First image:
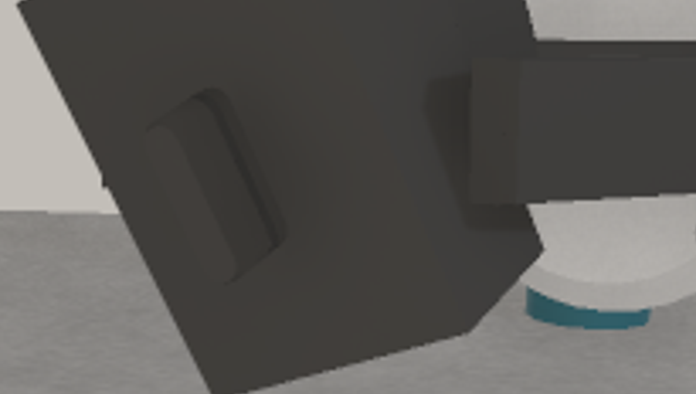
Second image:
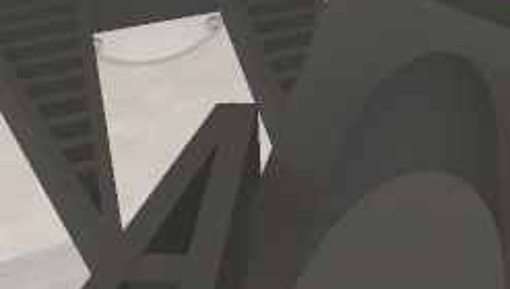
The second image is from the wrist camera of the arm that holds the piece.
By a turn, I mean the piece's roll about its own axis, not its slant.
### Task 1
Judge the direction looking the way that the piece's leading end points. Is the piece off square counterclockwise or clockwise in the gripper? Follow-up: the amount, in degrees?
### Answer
19.5° clockwise

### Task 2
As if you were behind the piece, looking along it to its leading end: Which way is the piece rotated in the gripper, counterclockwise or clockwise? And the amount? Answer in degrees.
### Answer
19.5° clockwise

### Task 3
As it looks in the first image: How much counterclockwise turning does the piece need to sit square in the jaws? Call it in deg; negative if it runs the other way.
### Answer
-19.5
